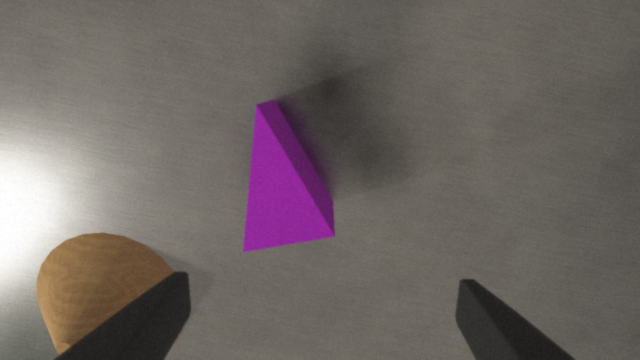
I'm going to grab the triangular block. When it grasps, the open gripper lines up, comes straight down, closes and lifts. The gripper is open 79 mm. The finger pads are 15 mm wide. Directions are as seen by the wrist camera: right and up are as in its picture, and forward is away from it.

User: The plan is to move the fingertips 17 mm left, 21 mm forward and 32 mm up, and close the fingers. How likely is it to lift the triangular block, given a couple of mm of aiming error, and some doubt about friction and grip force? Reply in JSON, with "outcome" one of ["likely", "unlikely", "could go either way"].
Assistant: {"outcome": "could go either way"}

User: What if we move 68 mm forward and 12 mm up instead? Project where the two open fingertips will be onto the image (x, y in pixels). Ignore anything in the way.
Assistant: (240, 222) and (403, 226)
